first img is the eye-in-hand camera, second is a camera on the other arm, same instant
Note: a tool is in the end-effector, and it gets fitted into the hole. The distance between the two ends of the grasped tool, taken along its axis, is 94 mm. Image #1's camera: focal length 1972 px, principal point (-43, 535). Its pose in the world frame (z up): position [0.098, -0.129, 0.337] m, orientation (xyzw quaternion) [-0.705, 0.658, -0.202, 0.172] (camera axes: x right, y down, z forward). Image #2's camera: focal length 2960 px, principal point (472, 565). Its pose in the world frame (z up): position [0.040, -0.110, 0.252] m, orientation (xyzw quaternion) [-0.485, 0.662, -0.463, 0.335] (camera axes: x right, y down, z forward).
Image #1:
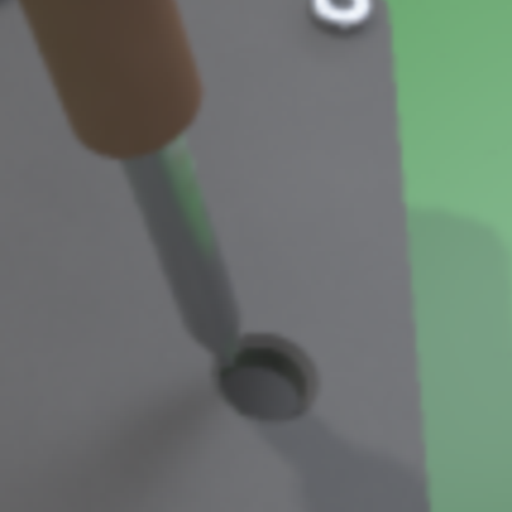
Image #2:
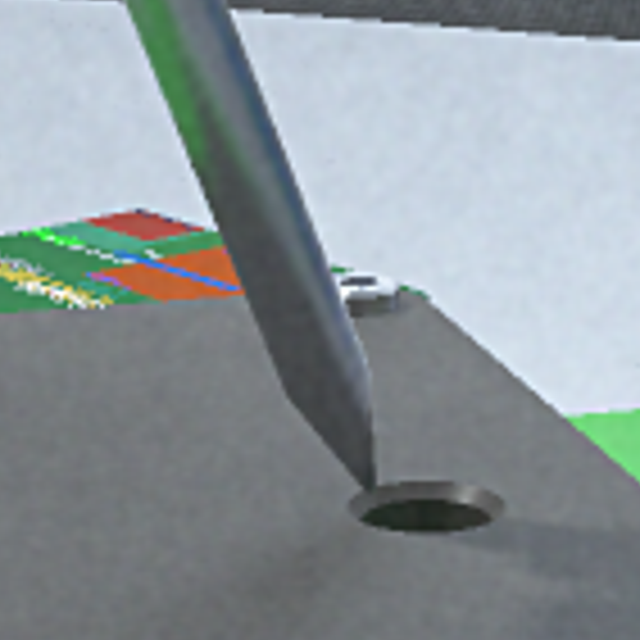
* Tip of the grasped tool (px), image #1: (229, 363)
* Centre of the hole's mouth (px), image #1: (265, 377)
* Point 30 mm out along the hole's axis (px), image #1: (340, 148)
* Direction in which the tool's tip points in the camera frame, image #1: [0.31, 0.45, 0.84]
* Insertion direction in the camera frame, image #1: [-0.06, 0.51, 0.86]
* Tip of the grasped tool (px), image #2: (371, 489)
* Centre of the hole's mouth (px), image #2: (426, 506)
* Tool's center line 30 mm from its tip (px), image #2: (189, 36)
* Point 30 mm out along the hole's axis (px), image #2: (426, 7)
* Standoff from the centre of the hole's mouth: 1 mm
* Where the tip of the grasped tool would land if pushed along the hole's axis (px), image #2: (371, 511)
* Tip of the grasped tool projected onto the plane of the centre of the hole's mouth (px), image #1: (227, 373)

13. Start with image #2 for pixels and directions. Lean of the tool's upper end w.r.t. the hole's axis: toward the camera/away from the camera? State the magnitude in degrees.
Toward, 10 degrees

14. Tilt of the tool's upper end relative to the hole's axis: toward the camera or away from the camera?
Toward

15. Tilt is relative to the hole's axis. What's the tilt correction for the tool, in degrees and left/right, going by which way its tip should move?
19° left

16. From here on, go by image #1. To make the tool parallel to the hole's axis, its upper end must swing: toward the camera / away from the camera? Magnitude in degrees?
Away, 9 degrees

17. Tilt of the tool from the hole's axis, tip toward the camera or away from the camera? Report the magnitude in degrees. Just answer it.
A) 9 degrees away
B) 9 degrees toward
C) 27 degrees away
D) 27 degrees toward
A
